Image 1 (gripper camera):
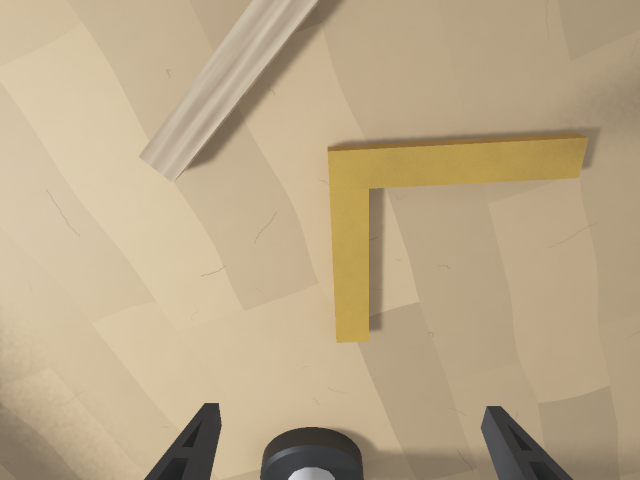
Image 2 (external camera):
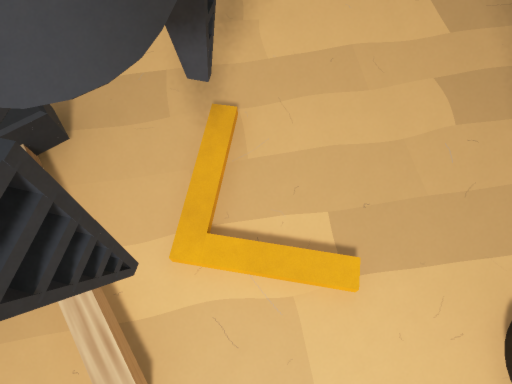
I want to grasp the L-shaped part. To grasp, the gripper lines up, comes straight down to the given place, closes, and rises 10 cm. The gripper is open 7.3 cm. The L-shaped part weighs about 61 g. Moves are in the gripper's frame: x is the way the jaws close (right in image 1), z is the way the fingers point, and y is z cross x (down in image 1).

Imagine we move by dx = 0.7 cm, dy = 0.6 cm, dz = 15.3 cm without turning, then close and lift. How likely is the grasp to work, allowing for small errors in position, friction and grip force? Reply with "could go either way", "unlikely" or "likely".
likely

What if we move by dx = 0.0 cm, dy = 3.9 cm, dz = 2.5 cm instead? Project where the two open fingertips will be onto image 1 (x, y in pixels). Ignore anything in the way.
[245, 430] and [439, 432]

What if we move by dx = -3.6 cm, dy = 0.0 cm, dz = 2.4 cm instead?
[127, 352] and [348, 354]

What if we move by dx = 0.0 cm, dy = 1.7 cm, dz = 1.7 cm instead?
[236, 406] and [455, 409]
